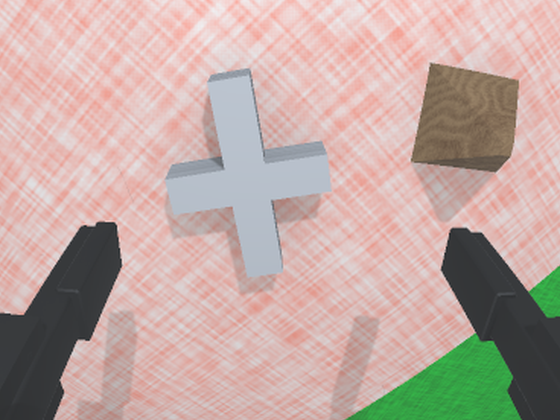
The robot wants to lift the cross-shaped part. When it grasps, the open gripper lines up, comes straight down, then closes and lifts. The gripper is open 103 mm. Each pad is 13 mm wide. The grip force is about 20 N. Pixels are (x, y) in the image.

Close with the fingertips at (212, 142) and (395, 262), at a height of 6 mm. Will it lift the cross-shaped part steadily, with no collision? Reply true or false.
false
